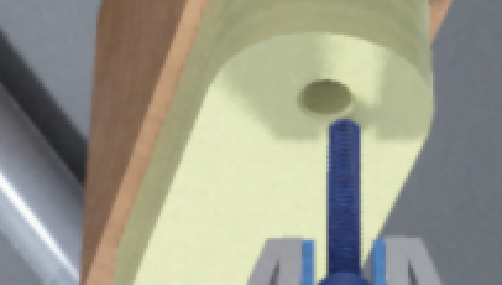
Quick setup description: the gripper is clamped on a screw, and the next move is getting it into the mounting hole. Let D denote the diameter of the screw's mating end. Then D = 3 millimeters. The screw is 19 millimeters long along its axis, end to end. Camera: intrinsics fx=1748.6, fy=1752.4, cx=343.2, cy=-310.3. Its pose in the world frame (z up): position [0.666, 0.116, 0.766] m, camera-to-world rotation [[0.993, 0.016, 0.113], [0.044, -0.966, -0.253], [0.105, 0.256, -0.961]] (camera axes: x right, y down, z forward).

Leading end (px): (344, 129)
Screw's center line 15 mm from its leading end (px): (343, 276)

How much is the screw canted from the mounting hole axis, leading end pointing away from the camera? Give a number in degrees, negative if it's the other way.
-0.3

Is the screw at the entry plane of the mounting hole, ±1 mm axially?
Yes

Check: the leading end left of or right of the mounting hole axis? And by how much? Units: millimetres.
Right, 1.5 mm

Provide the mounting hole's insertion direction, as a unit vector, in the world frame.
[0.08, 0.34, -0.94]
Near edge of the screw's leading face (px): (344, 117)
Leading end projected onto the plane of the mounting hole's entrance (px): (344, 128)
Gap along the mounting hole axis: 0.2 mm
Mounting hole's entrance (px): (326, 100)

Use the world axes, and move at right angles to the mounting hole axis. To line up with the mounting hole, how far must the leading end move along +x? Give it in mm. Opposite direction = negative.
-1.8
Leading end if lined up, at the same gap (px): (326, 101)

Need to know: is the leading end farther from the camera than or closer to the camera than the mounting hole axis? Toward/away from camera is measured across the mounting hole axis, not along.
Farther

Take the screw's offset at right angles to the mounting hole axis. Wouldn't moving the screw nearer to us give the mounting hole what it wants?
Yes
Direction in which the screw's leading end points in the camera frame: [0.00, -0.58, 0.82]

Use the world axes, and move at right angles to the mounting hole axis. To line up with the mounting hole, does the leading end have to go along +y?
Yes
